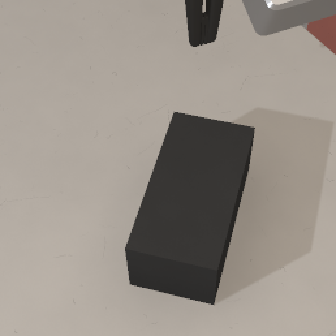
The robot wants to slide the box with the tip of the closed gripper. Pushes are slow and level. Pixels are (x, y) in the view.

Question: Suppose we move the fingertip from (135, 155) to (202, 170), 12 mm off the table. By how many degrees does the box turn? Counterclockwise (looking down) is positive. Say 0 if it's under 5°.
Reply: -26
